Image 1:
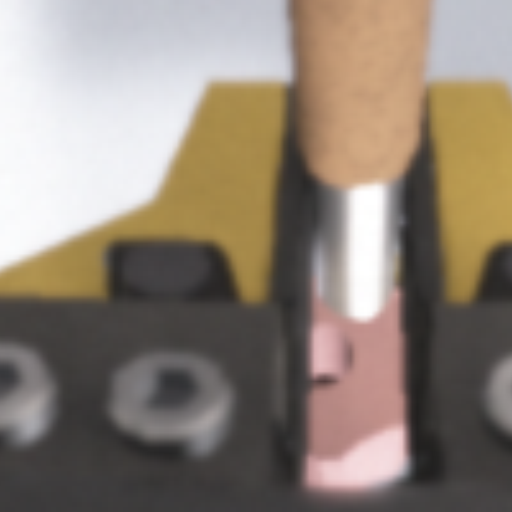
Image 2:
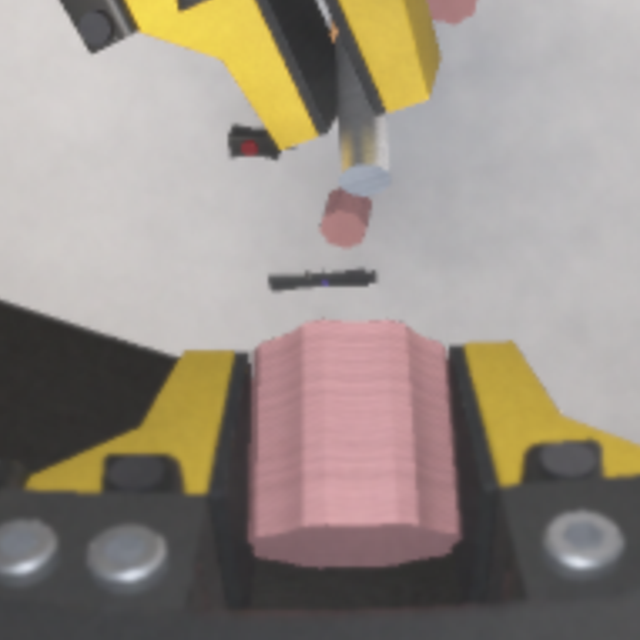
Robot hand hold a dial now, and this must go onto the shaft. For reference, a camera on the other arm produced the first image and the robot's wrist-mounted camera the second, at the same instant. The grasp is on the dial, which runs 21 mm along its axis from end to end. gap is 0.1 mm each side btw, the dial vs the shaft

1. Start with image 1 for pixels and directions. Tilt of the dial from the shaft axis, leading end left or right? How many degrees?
0 degrees

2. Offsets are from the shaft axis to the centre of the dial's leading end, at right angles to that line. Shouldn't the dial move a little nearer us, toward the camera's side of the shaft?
Yes

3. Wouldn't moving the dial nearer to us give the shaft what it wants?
Yes
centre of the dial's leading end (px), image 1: [320, 355]
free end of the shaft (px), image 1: [355, 281]
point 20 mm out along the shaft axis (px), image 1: [354, 353]
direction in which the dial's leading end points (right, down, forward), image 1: [0.01, -0.59, -0.81]
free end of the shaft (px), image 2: [364, 180]
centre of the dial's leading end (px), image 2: [349, 362]
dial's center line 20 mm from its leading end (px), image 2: [354, 536]
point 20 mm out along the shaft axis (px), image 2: [371, 321]
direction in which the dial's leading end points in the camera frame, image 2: [-0.02, -0.84, 0.54]
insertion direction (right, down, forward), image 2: [-0.02, -0.84, 0.54]
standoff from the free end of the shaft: 23.8 mm
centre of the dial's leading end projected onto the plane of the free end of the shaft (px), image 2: [344, 192]
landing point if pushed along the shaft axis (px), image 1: [314, 270]

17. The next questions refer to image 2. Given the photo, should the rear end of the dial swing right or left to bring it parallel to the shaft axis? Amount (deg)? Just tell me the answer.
0 degrees
